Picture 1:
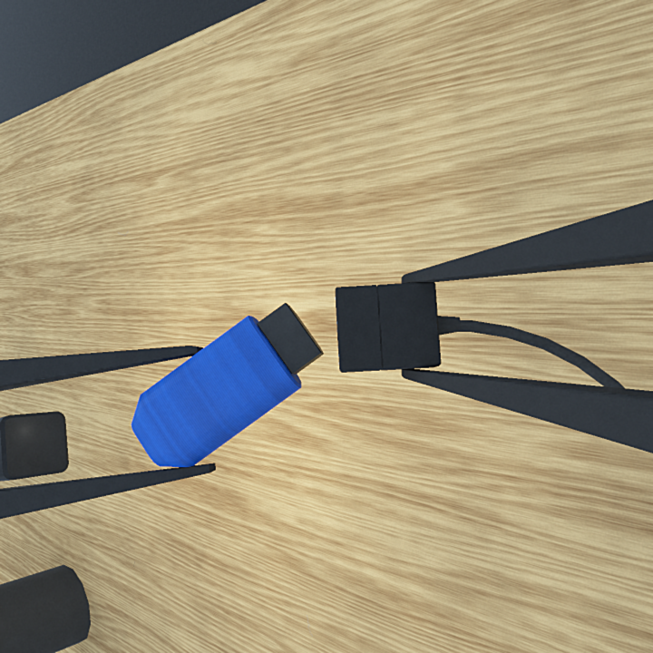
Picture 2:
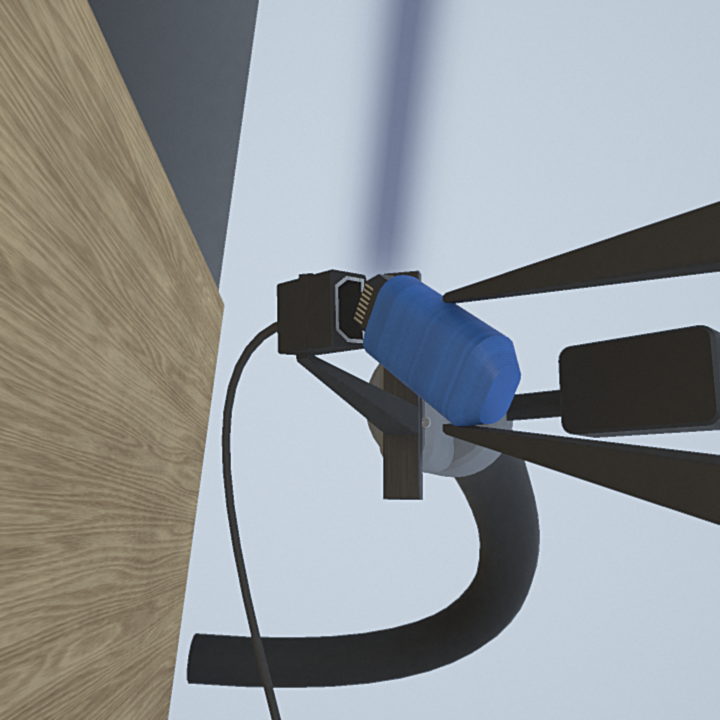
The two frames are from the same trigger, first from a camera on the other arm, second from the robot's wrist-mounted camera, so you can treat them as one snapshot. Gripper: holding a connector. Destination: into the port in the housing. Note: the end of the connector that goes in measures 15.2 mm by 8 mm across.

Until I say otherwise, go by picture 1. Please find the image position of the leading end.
(306, 328)
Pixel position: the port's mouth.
(337, 331)
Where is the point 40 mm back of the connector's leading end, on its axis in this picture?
(176, 423)
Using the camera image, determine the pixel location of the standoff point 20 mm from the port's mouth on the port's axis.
(257, 335)
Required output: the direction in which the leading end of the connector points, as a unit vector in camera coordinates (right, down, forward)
[0.81, -0.59, -0.03]
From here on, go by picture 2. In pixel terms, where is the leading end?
(371, 301)
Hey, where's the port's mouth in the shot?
(350, 309)
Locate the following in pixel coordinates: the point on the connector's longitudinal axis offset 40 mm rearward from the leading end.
(472, 375)
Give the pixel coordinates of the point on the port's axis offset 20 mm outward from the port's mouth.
(405, 298)
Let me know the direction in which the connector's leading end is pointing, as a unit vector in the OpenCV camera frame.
[-0.54, -0.46, 0.70]
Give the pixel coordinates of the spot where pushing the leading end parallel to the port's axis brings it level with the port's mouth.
(350, 305)
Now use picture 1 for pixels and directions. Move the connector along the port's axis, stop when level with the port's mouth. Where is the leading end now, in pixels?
(337, 327)
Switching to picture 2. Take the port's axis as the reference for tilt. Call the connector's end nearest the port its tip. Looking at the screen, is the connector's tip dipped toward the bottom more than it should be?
No
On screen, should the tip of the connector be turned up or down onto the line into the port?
down
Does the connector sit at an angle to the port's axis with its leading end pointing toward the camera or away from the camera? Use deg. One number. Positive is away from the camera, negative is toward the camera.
13
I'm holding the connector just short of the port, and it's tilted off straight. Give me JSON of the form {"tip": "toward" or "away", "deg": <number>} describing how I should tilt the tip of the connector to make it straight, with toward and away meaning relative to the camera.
{"tip": "toward", "deg": 13}
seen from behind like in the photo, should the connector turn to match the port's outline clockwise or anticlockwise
clockwise
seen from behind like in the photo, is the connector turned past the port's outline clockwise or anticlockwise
anticlockwise
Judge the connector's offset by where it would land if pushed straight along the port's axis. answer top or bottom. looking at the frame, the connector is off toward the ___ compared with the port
top
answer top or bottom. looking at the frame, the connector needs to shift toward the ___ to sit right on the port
bottom
